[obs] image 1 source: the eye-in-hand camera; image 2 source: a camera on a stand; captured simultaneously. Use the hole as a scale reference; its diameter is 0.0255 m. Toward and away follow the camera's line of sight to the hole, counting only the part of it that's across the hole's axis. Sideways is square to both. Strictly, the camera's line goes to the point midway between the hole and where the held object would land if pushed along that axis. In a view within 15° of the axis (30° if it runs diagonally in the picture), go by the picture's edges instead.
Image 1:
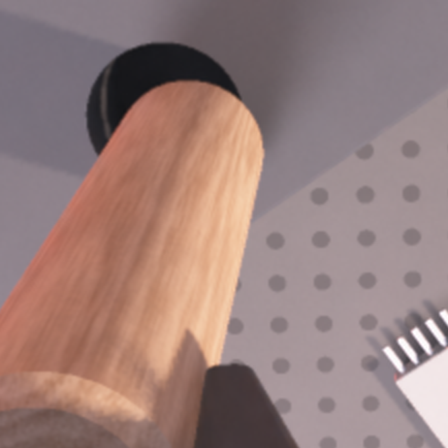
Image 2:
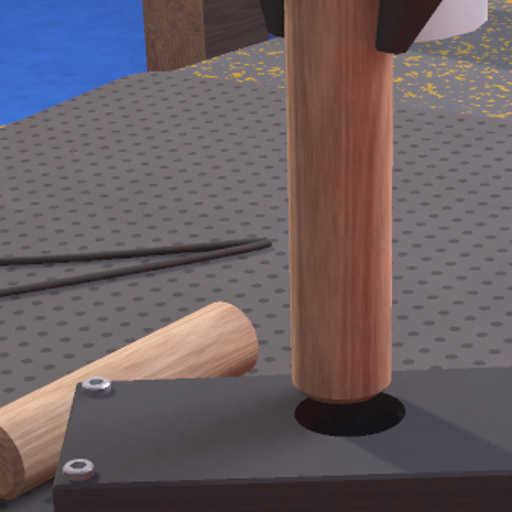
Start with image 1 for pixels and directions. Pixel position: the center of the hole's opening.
(165, 119)

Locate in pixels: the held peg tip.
(191, 147)

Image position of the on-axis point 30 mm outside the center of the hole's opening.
(135, 176)

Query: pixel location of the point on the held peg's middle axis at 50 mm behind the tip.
(139, 273)

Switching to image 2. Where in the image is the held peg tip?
(341, 386)

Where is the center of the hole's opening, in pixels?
(349, 412)

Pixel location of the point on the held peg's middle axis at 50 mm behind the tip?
(340, 179)

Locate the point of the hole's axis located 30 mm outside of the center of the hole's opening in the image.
(346, 290)

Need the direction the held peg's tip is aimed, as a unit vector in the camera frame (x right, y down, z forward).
[0.05, 0.90, 0.44]

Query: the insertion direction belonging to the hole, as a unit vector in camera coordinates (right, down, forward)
[0.06, 0.89, 0.45]

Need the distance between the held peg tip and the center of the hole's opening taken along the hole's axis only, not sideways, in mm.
4 mm

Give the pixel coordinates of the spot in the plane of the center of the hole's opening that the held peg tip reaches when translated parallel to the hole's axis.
(341, 401)

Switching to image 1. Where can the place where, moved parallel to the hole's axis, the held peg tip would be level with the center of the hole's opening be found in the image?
(194, 140)

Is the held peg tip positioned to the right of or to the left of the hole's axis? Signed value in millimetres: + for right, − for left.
+6

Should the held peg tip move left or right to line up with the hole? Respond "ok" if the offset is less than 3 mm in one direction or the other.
Left

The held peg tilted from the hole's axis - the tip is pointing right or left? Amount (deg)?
Right, 0.1°

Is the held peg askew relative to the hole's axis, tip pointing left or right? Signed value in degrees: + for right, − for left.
+0.1

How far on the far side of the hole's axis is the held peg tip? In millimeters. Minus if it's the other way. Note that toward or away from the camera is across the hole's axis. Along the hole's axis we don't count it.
+1

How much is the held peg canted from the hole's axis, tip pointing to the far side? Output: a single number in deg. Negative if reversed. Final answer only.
-1.1
